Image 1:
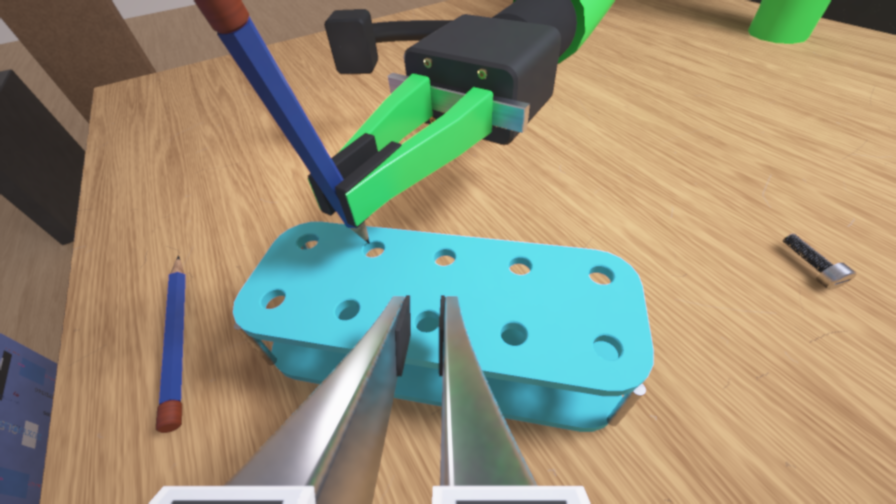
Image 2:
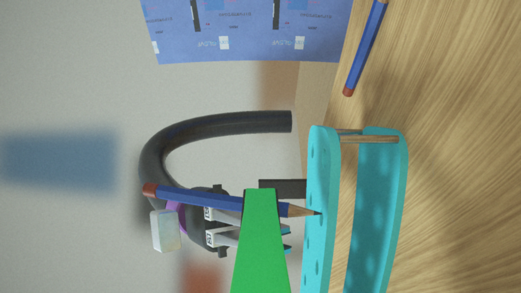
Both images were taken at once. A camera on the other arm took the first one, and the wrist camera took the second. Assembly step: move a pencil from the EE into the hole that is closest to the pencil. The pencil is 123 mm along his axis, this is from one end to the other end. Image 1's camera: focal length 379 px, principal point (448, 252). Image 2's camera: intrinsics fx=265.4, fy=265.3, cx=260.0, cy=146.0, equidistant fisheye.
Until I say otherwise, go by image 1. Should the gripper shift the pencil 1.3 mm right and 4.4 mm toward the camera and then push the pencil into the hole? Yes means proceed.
No. Tilt the pencil's tail end 9° right and 8° away from the camera, pivoting on its leading end. Then make that move, and push it straight in.
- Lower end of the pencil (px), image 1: (369, 243)
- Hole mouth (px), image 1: (373, 248)
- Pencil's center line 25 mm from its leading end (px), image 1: (351, 214)
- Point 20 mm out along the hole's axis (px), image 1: (364, 220)
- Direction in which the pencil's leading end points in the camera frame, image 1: [0.15, 0.51, 0.85]
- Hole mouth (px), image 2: (321, 216)
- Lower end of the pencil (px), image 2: (322, 213)
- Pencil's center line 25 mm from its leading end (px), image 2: (281, 209)
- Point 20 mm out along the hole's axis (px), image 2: (289, 217)
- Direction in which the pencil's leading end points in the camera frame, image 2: [0.98, 0.08, -0.19]
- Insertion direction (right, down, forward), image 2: [1.00, 0.00, 0.00]
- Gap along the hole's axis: 0.3 mm
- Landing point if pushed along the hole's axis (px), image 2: (322, 213)
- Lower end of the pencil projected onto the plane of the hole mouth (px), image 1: (369, 243)

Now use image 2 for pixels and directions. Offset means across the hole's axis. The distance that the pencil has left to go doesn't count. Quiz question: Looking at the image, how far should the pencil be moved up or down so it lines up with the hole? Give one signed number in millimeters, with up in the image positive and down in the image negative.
-2.0 mm
